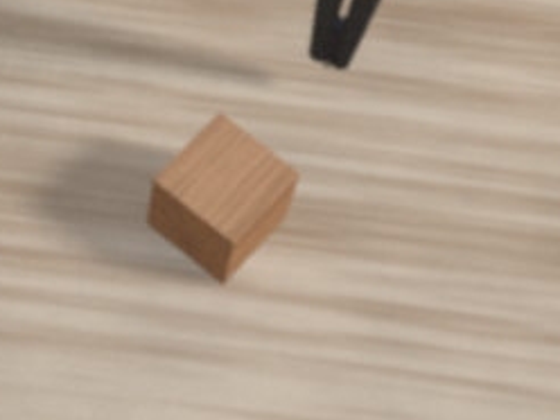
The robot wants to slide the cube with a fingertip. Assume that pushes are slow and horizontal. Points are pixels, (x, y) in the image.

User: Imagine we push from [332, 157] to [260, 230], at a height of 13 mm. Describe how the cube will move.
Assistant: It slides, and turns clockwise by about 35° (seen from above).
